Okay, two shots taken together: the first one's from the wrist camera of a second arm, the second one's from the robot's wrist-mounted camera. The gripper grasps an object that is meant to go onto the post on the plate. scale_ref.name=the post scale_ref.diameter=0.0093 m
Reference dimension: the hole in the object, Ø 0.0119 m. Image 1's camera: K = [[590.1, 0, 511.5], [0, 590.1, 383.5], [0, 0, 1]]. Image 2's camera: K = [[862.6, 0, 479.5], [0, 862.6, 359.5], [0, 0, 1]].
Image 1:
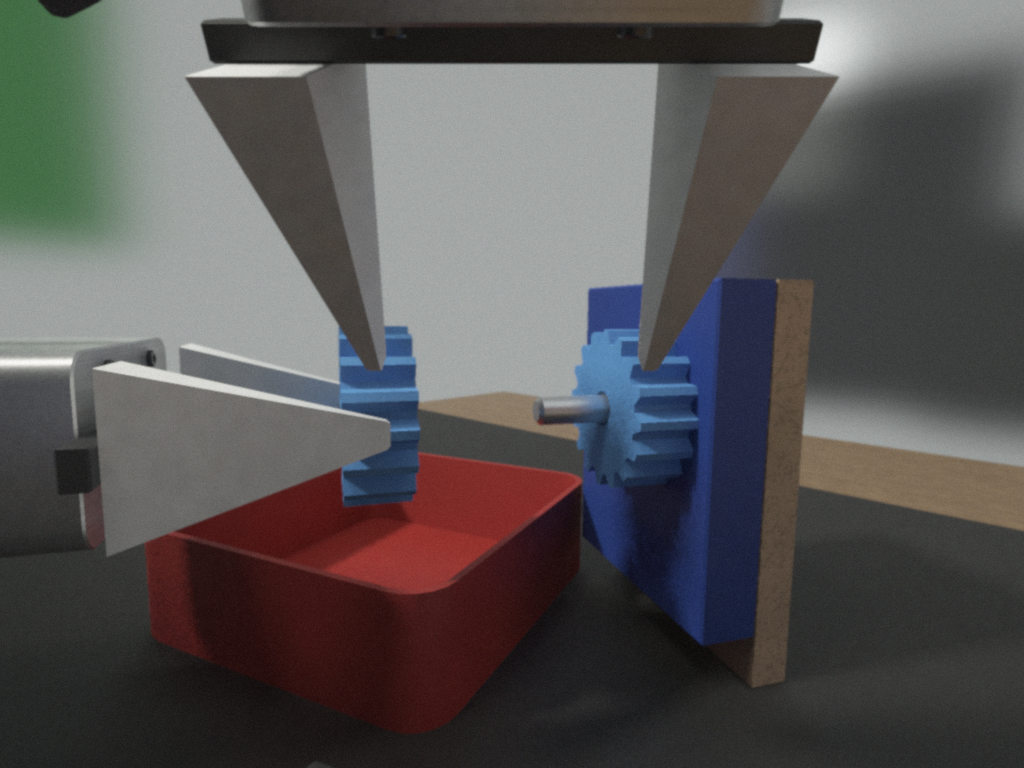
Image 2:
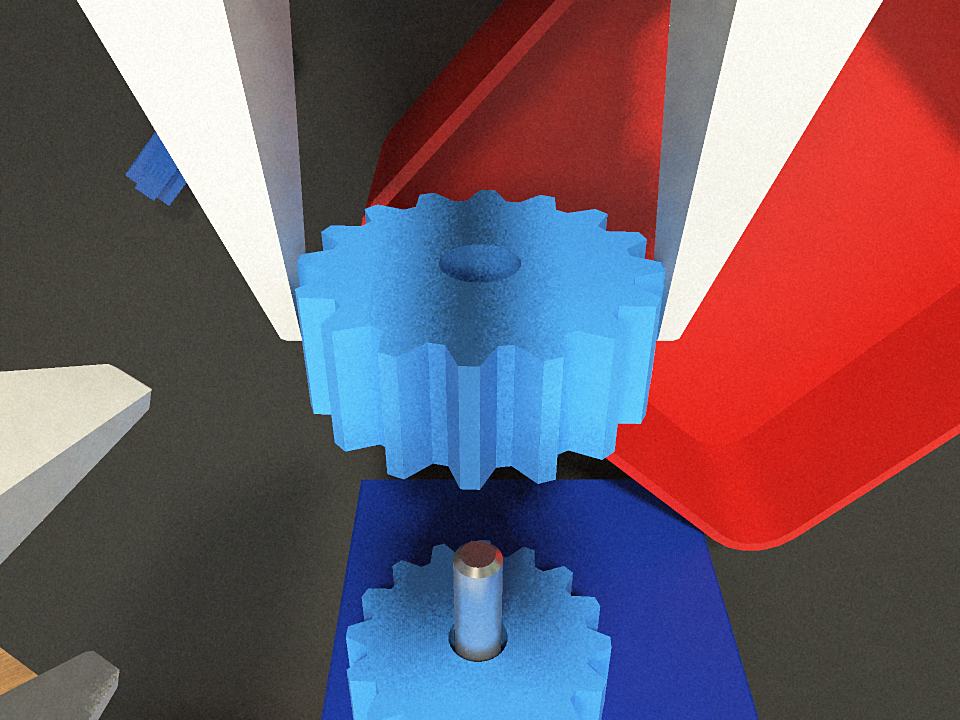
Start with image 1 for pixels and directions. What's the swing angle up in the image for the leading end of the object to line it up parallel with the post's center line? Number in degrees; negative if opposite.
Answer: 0
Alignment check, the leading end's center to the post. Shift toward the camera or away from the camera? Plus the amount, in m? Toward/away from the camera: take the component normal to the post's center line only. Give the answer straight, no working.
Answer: 0.000 m
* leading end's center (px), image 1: (407, 413)
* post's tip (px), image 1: (535, 411)
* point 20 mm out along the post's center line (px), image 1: (475, 413)
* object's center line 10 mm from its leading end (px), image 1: (374, 414)
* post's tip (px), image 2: (477, 554)
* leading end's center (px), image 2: (479, 374)
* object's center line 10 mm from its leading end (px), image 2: (479, 320)
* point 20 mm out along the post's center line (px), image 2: (477, 472)
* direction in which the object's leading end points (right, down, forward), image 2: [0.00, 0.83, 0.56]
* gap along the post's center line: 0.041 m
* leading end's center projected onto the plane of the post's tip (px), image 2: (479, 558)
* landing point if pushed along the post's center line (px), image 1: (535, 408)
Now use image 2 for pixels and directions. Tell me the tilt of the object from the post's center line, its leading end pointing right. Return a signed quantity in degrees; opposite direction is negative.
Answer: 0
